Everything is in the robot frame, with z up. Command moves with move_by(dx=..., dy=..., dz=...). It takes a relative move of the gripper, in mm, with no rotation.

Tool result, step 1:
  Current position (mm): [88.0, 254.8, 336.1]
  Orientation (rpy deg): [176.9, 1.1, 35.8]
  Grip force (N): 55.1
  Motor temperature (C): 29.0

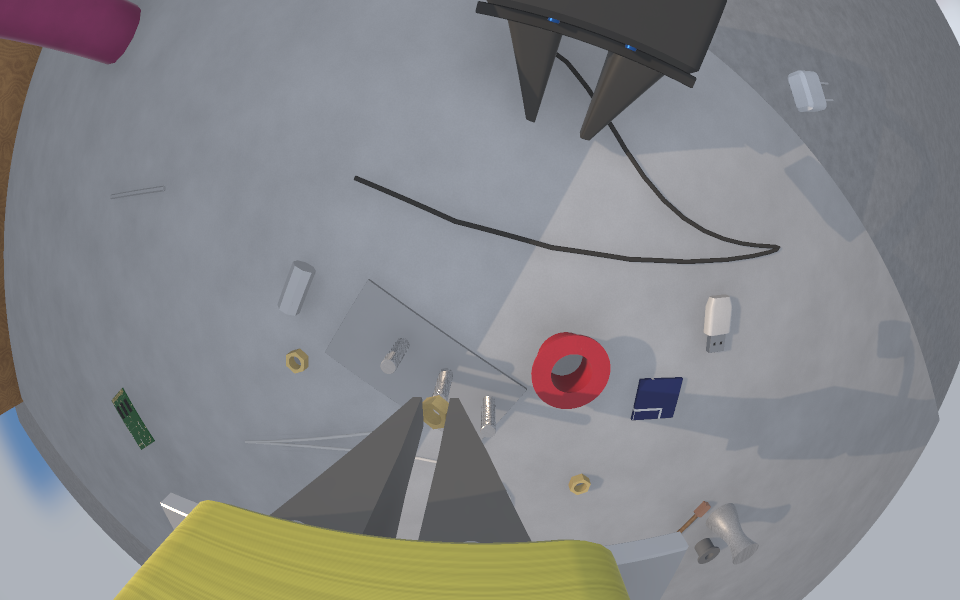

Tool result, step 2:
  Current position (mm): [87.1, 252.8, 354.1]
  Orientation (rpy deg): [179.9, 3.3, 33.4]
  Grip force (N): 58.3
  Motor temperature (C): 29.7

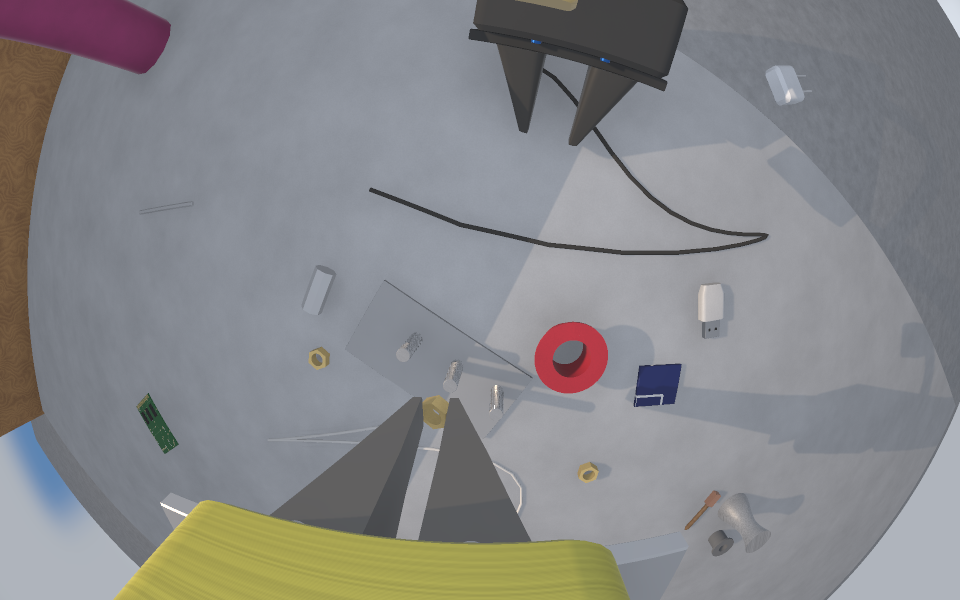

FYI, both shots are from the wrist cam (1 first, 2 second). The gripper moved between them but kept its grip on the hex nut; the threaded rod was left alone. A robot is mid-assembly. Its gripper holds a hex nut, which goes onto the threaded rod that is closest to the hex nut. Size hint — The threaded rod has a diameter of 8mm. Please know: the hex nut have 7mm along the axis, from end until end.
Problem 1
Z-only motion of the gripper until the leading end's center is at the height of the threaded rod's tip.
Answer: move_by(dx=0.0, dy=0.0, dz=-32.2)
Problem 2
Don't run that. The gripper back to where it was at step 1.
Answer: move_by(dx=0.9, dy=2.0, dz=-18.0)
